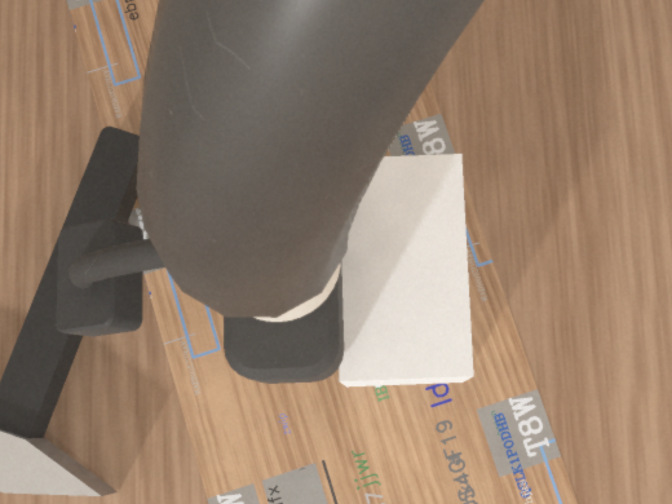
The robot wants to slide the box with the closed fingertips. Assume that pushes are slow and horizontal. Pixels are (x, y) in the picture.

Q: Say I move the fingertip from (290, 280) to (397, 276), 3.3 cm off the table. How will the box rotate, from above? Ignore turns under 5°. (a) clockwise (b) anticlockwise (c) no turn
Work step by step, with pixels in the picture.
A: In the picture, it goes mostly right.
The center of mass is at (401, 276).
The push's line passes through the center of mass.
Pushing right, through the center of mass, slides it with almost no turn.
Answer: c
